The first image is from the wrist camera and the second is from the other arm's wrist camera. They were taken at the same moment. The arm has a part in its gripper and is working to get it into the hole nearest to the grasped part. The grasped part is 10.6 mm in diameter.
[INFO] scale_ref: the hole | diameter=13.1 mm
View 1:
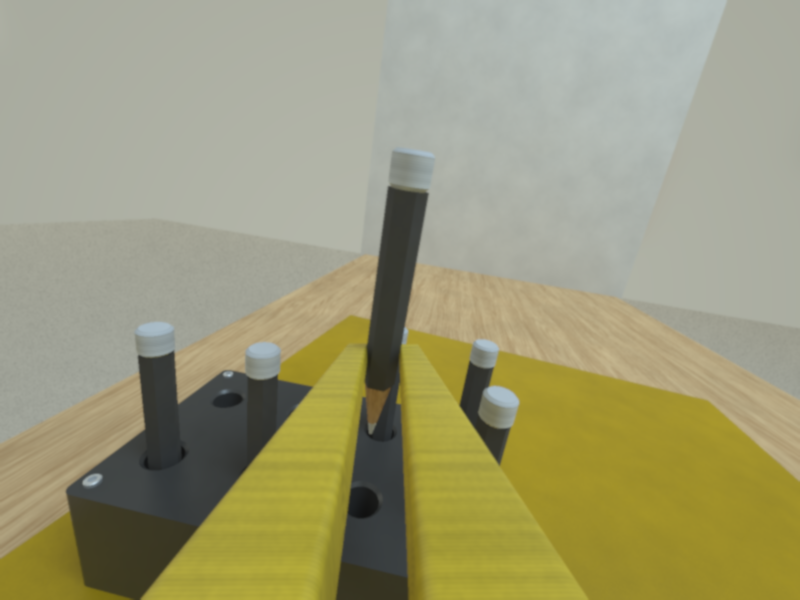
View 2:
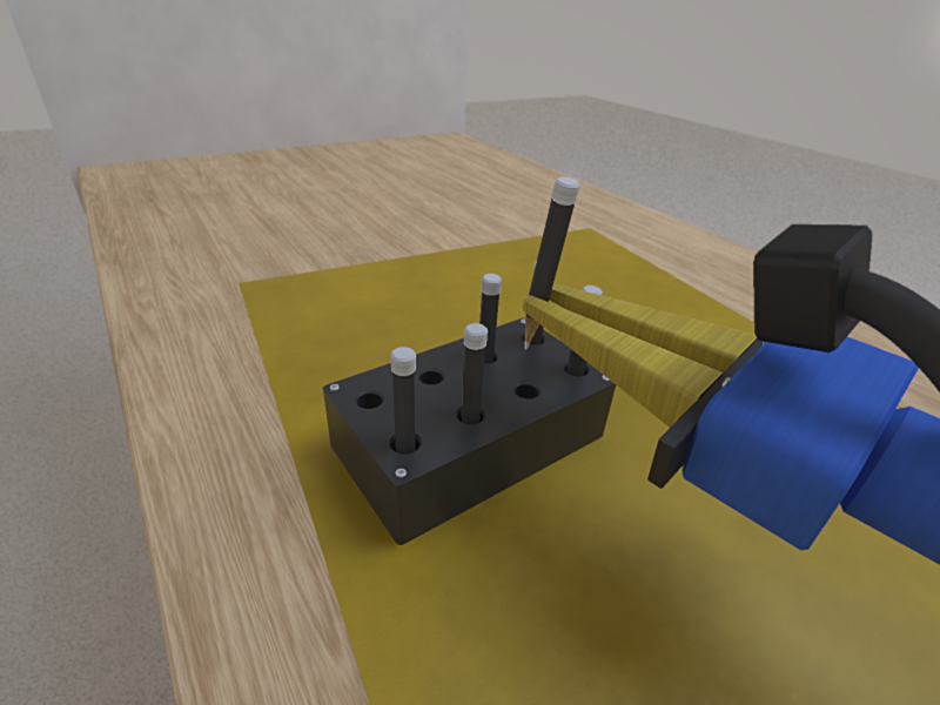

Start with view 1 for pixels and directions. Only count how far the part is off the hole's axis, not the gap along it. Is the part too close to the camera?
No.
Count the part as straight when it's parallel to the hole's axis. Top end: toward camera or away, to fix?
away
